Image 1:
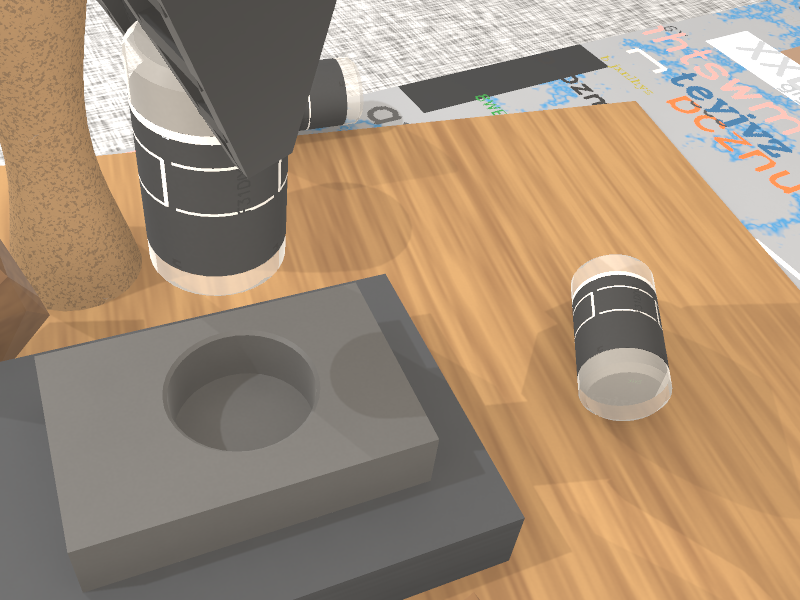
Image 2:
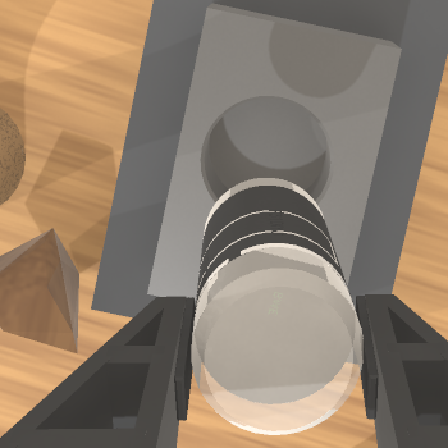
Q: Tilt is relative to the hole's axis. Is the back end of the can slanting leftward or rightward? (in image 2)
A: It slants rightward.
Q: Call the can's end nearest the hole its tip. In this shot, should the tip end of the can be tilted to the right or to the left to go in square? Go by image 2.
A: It should be tilted to the right.
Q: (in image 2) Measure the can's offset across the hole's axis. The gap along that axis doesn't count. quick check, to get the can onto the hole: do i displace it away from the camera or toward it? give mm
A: toward the camera, 3.0 mm
